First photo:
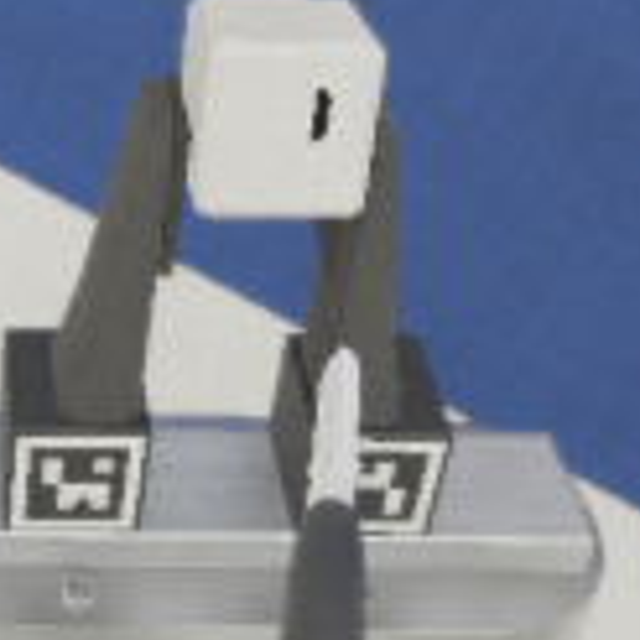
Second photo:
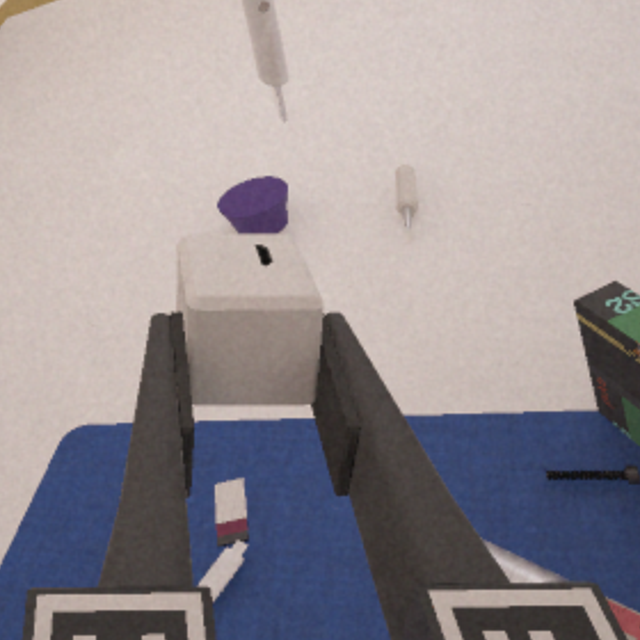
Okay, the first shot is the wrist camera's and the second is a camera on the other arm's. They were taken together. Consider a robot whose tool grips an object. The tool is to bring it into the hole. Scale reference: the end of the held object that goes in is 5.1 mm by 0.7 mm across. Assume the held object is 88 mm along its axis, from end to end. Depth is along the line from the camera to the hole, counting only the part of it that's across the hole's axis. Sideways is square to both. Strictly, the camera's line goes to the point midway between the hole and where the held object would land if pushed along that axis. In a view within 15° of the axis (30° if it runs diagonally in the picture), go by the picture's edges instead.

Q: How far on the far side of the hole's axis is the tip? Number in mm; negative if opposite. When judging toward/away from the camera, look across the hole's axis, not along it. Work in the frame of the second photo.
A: -15

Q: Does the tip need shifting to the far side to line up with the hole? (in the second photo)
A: yes

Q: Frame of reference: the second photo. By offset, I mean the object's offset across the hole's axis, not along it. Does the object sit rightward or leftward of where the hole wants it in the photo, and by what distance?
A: Rightward, 1 mm

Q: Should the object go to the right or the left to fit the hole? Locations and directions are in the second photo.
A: It should go to the left.

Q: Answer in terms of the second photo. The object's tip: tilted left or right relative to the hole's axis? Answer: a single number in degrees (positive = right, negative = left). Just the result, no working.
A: 14

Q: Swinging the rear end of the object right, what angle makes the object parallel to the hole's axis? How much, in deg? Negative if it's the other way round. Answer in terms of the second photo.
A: 14
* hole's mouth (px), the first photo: (321, 116)
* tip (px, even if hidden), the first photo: (340, 367)
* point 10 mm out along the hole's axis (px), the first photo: (342, 154)
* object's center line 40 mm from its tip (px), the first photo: (323, 618)
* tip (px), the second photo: (282, 116)
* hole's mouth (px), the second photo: (264, 254)
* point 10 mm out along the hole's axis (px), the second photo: (267, 190)
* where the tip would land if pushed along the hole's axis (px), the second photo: (270, 313)
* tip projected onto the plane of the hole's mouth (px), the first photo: (287, 244)

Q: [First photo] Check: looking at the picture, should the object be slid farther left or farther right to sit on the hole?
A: Farther right
